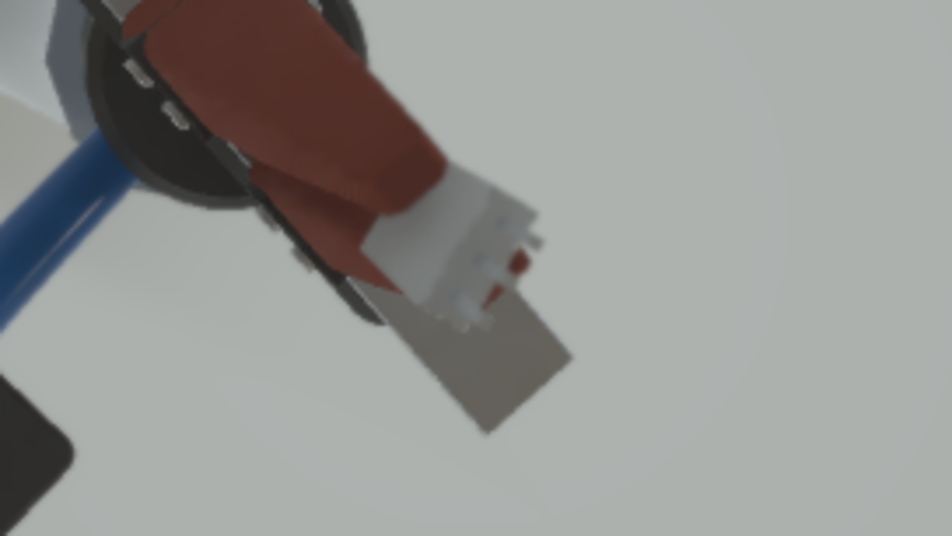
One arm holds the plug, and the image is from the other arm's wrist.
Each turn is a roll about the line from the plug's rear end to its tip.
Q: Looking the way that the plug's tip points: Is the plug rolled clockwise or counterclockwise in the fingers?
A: clockwise
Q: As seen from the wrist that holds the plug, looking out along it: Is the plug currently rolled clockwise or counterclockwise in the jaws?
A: clockwise
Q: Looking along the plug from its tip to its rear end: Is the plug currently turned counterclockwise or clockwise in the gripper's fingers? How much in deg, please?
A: counterclockwise, 17.4°
